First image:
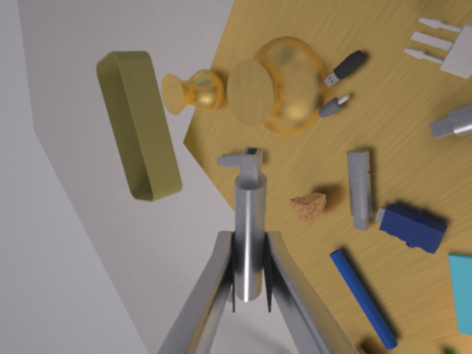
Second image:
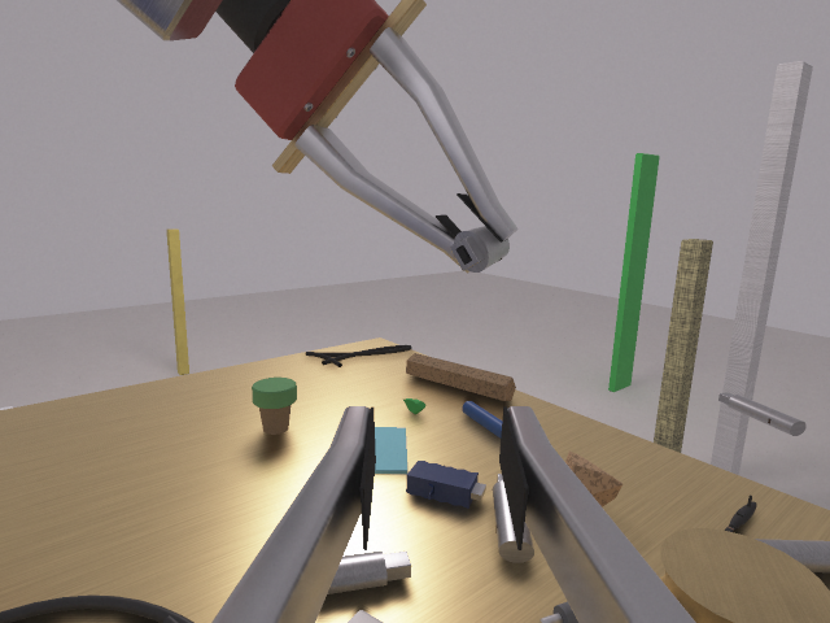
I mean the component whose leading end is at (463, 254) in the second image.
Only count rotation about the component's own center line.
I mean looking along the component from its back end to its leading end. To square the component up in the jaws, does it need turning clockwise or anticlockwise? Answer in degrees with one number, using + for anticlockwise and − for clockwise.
-13
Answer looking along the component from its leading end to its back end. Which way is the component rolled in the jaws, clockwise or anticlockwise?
clockwise
